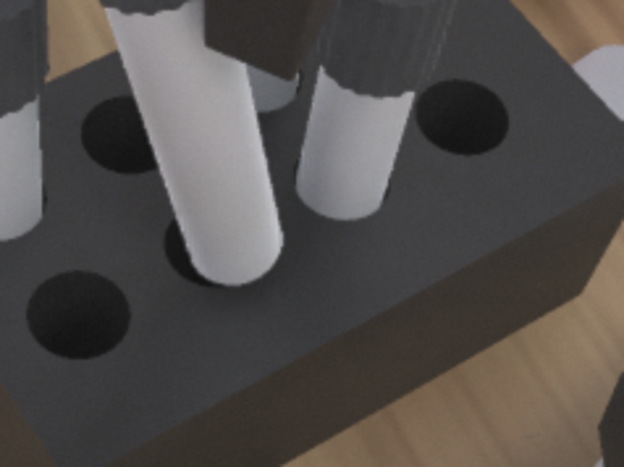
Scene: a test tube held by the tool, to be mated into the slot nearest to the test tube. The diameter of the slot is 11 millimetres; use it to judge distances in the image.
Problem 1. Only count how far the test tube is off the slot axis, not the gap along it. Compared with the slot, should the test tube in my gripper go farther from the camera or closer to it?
It should go farther from the camera.
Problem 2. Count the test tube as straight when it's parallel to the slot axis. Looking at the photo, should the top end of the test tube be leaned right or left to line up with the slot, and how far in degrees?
Right, 12°
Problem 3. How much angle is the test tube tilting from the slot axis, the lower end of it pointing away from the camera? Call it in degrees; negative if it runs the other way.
7
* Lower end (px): (236, 246)
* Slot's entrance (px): (214, 244)
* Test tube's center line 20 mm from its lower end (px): (207, 142)
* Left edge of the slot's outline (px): (164, 237)
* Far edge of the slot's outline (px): (220, 203)
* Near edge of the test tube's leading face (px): (231, 284)
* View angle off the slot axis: 35 degrees
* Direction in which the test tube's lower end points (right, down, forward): [0.17, 0.32, 0.93]
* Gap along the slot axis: 2.5 mm
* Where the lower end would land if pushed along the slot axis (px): (234, 259)
